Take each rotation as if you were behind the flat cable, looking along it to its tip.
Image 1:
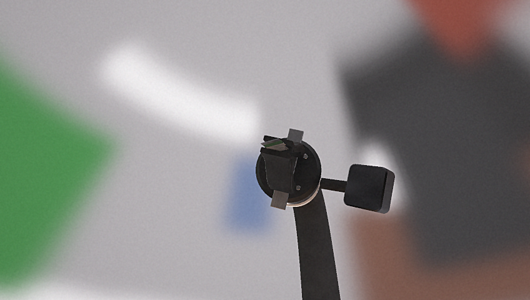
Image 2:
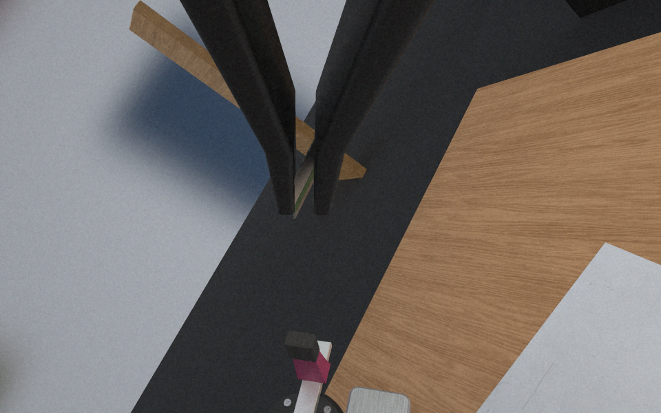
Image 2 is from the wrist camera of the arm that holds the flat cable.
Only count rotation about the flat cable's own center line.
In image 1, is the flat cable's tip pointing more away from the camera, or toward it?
toward
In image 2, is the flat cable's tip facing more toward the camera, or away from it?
away
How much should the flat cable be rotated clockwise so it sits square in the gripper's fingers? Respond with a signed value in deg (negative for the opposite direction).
-24
